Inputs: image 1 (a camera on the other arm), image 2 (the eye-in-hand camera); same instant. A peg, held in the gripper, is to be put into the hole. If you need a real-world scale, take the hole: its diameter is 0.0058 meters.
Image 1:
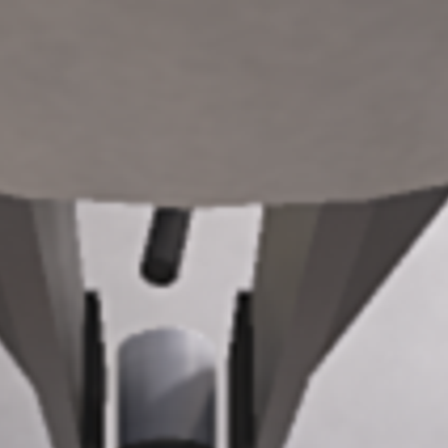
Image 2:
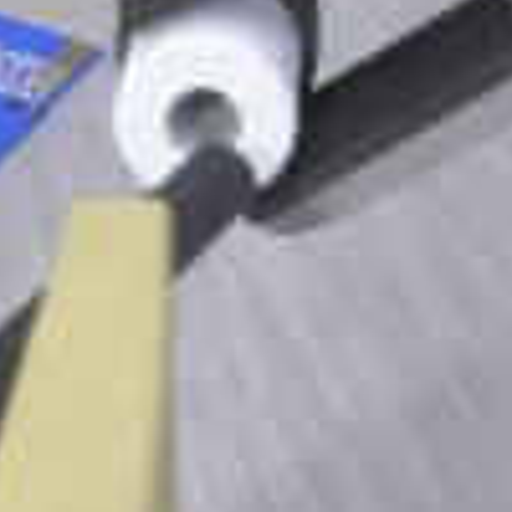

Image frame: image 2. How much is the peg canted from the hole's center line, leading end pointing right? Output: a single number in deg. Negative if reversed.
17

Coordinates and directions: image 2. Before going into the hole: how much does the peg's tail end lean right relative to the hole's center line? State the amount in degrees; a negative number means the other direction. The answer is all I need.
-17

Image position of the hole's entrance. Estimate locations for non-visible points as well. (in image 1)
(166, 350)

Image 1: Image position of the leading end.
(158, 275)

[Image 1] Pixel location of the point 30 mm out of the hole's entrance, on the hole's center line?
(165, 171)

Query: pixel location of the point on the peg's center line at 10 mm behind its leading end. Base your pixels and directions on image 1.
(169, 228)

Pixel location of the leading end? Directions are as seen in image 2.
(222, 177)

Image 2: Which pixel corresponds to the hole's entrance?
(203, 124)

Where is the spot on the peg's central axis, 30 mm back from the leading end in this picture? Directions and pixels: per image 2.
(45, 347)

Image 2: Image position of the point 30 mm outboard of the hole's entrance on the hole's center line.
(173, 286)

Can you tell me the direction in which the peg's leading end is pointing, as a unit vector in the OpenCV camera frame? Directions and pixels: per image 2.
[0.30, -0.36, 0.88]

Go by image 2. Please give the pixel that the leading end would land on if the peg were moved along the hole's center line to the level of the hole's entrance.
(230, 124)

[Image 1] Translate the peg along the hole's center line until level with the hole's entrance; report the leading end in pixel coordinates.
(158, 344)

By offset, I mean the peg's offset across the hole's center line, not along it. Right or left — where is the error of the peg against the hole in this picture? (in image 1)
Left
